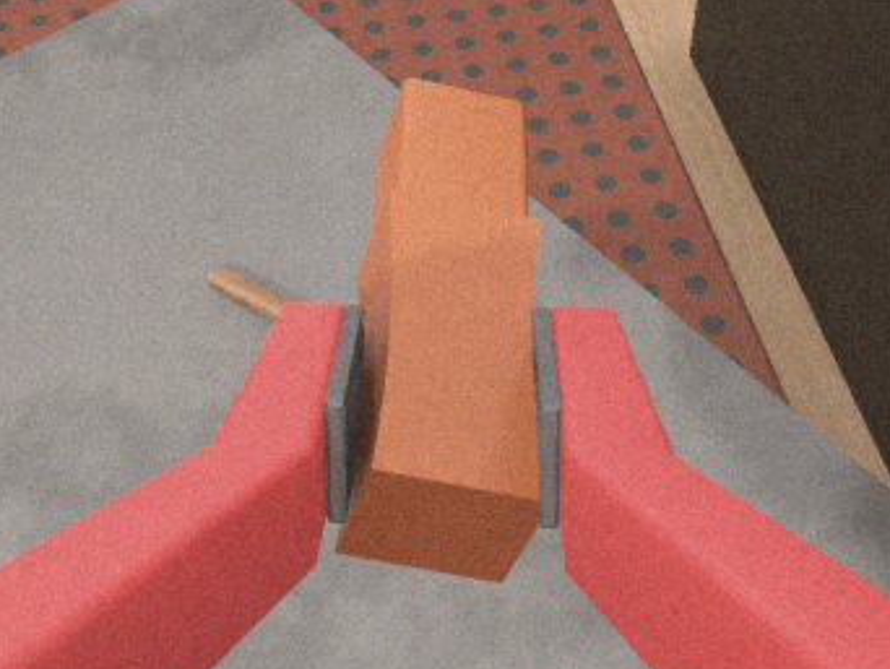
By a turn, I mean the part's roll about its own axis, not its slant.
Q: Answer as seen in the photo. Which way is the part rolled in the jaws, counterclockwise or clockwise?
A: Clockwise
